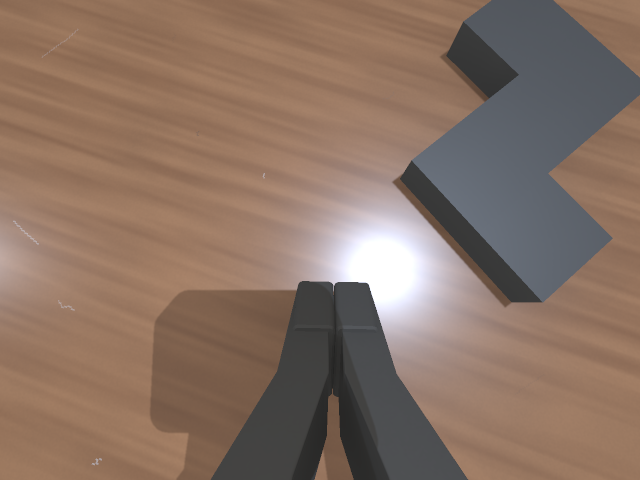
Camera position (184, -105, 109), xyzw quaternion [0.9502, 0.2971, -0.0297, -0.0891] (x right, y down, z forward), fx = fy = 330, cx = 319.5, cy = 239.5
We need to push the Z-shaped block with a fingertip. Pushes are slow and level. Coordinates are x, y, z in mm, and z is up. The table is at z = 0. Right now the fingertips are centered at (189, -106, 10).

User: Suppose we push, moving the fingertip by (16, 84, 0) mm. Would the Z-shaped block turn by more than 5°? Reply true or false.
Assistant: false

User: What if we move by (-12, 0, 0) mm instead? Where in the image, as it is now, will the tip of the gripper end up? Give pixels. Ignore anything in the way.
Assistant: (300, 292)

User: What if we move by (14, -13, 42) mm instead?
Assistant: (368, 444)

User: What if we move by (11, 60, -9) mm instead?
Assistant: (456, 185)
